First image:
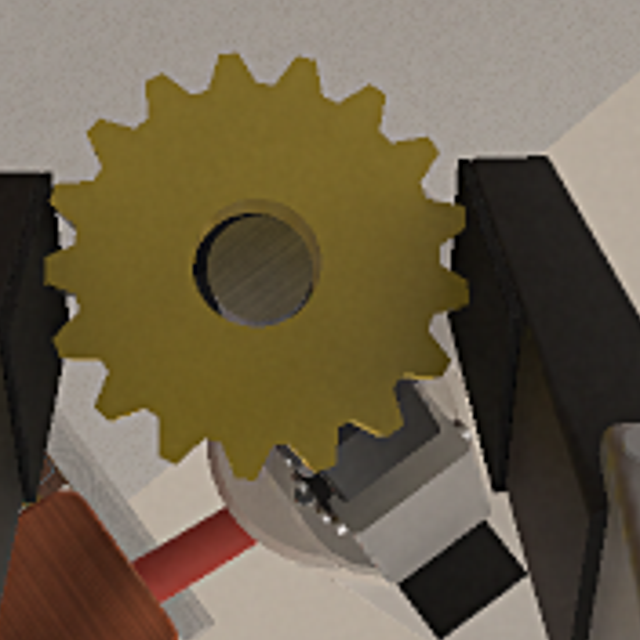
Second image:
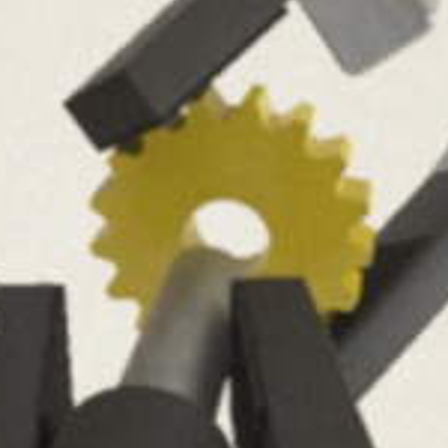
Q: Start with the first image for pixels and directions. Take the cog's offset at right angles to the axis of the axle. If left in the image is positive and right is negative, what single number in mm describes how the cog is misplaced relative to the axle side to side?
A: +0.8 mm
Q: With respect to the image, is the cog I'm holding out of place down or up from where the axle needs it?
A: down
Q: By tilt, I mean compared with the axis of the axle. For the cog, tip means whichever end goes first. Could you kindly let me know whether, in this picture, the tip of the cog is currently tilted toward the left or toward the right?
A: The tip is tilted toward the left.
